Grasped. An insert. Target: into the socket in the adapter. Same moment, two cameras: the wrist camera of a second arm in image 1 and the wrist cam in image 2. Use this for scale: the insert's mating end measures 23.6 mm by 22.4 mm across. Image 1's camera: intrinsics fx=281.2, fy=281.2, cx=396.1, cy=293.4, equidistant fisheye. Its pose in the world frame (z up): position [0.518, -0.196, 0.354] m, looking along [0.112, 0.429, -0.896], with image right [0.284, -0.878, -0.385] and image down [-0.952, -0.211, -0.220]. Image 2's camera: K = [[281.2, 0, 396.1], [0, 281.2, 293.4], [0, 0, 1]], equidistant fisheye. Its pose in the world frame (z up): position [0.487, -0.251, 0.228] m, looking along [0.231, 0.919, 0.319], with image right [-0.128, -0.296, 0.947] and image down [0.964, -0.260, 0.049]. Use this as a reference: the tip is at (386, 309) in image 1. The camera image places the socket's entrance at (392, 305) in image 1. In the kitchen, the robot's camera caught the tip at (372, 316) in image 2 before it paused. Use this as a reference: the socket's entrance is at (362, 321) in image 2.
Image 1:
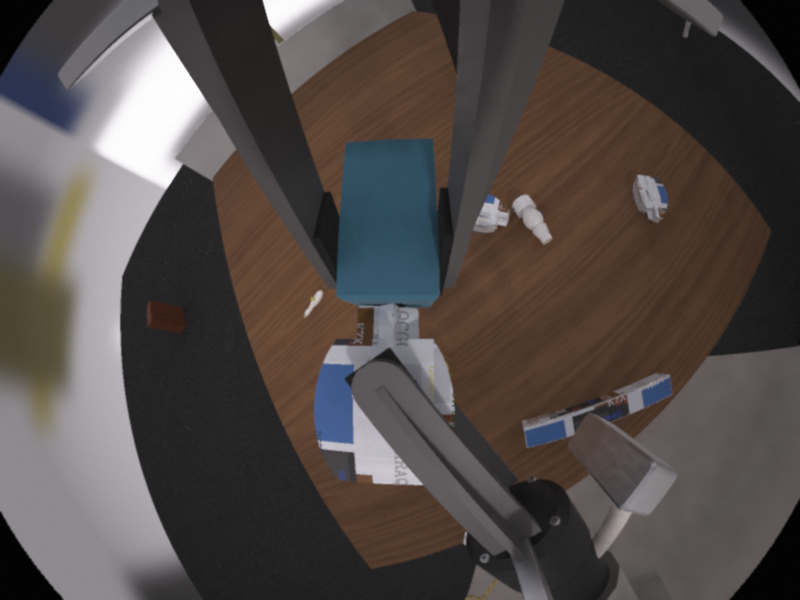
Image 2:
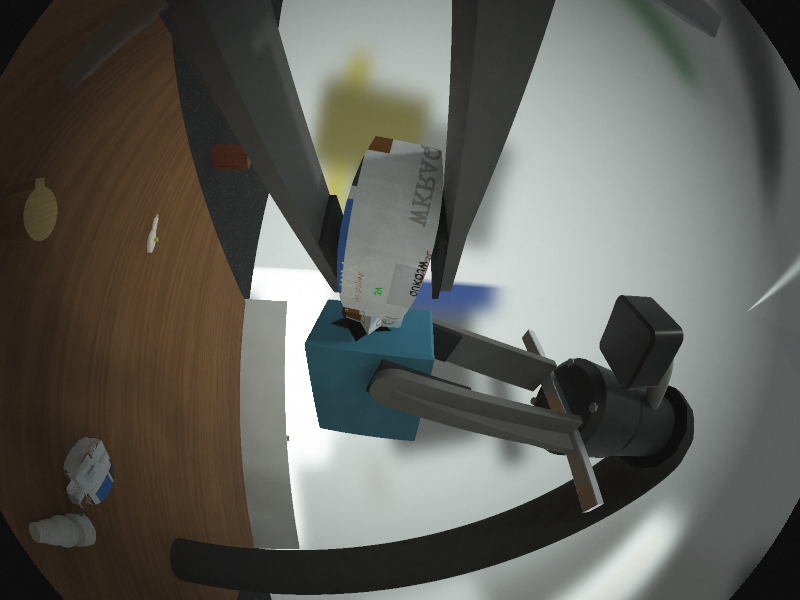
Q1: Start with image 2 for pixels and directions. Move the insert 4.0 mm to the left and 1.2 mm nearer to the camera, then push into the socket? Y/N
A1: No. Swing the insert's tail end 7.2 degrees to the left, pivoting on its tip. Then make that move, and guide it straight in.
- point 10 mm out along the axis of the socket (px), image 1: (391, 330)
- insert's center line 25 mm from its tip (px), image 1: (386, 373)
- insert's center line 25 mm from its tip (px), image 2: (383, 261)
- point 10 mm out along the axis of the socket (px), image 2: (362, 300)
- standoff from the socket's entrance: 1.6 mm
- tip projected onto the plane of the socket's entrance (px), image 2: (371, 320)
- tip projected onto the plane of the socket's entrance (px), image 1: (386, 304)
